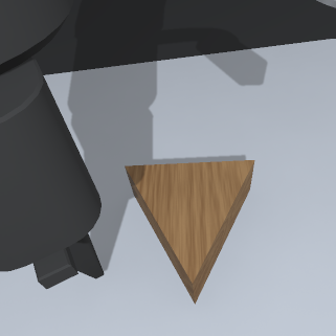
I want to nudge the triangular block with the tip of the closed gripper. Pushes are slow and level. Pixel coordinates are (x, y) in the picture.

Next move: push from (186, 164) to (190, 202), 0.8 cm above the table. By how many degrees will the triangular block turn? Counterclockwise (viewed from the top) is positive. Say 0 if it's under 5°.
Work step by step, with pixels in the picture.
In the picture, it goes mostly down.
The center of mass is at (191, 210). Projected to the push's height, it's at (192, 216).
The push's line passes through the center of mass.
Pushing down, through the center of mass, slides it with almost no turn.
Answer: 0
